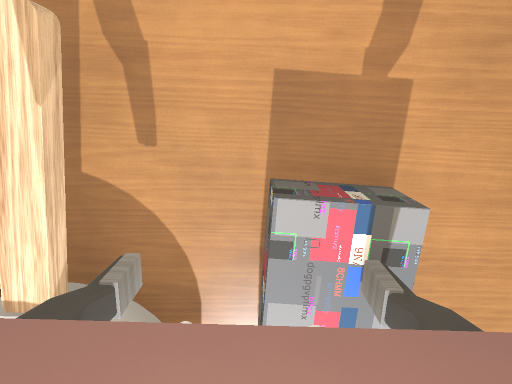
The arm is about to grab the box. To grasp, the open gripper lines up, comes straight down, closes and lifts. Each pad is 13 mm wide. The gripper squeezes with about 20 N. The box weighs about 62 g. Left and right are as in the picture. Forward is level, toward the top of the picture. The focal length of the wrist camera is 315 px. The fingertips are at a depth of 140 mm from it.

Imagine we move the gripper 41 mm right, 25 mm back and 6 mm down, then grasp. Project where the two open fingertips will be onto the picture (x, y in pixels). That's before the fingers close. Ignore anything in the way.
[236, 311] and [439, 317]

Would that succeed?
Yes

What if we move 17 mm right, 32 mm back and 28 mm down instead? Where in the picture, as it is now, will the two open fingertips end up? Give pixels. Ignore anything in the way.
[196, 297] and [372, 302]

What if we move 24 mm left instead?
[88, 269] and [308, 275]

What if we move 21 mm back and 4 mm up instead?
[142, 315] and [361, 321]

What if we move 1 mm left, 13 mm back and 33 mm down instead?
[163, 262] and [339, 267]
